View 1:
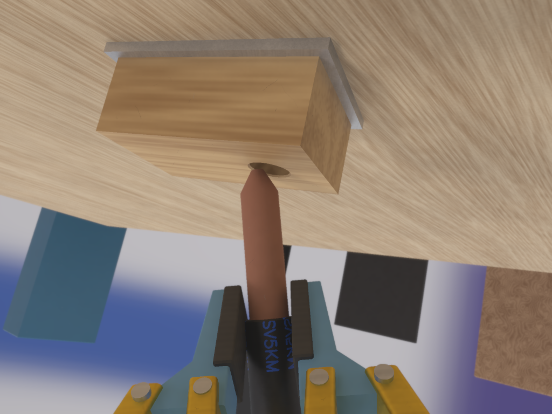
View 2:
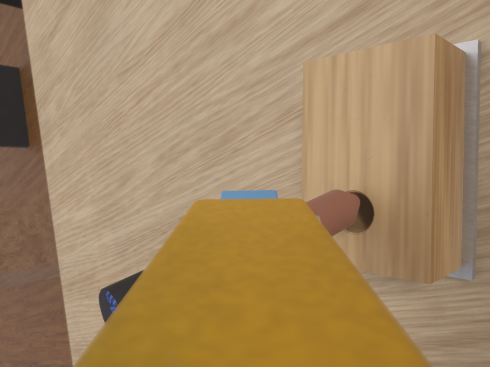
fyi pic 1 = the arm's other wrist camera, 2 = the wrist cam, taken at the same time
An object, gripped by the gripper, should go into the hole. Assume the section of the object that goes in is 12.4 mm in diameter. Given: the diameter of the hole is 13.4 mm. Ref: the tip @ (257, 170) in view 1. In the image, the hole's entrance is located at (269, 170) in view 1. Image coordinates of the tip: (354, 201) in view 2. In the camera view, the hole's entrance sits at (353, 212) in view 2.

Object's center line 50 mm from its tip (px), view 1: (270, 326)
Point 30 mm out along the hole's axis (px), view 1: (249, 260)
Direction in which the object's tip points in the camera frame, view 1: [-0.09, -0.98, 0.19]
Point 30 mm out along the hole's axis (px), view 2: (296, 220)
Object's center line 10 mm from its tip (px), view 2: (334, 211)
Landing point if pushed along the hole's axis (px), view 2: (355, 200)
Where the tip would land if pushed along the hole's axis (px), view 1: (258, 168)
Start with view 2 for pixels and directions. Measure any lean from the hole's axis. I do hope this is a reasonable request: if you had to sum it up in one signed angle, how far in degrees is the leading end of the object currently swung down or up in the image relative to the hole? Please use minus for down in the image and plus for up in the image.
+13.8°
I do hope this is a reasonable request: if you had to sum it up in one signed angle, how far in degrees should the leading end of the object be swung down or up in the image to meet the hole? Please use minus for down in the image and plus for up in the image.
-13.8°
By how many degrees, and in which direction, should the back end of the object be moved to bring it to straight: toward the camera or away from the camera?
9.8°, toward the camera
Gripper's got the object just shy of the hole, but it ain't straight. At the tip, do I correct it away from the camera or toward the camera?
Away
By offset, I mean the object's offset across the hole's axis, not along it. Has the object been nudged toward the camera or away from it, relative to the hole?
Toward it
